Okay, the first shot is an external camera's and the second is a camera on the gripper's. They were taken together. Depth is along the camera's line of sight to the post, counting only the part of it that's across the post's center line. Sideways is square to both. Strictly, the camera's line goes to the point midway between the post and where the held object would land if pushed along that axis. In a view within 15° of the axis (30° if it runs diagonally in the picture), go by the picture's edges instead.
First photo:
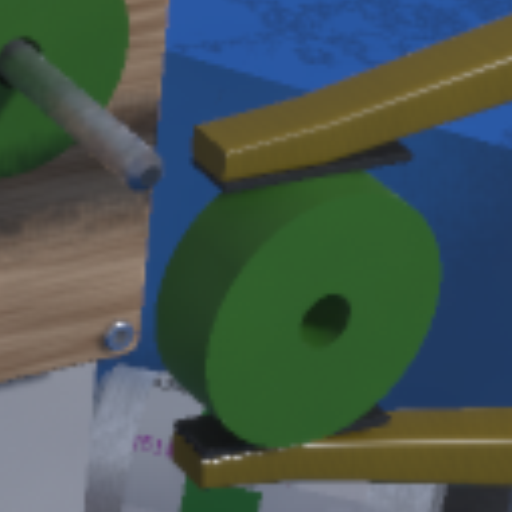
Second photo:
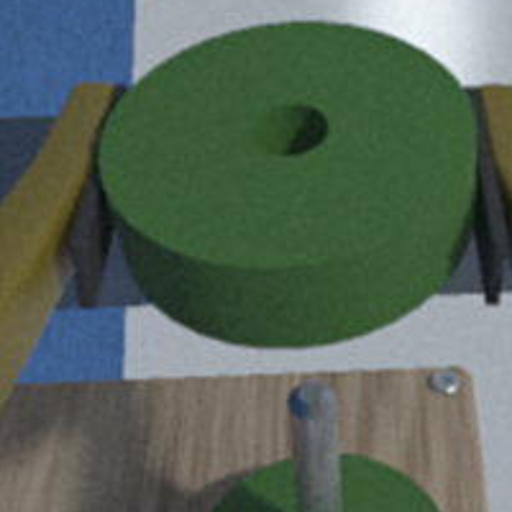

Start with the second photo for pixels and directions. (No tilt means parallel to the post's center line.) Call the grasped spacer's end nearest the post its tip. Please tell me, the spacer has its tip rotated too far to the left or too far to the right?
Too far to the right.

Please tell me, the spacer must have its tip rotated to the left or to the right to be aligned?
To the left.

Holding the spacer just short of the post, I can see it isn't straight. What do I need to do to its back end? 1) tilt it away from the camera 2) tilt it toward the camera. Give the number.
1
